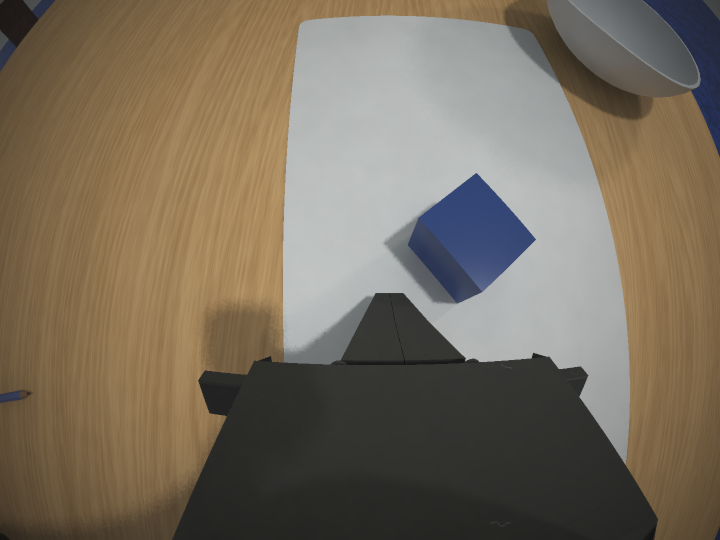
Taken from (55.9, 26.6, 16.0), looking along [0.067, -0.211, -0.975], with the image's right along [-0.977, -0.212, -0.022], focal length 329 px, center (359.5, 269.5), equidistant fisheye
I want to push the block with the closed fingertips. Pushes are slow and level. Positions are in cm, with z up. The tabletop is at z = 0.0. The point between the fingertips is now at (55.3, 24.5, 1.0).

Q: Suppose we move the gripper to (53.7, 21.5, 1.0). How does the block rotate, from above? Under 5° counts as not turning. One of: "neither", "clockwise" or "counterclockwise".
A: clockwise

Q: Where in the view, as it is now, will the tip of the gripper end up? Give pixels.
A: (434, 246)

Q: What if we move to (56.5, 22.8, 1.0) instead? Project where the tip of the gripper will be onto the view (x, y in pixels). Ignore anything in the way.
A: (371, 260)
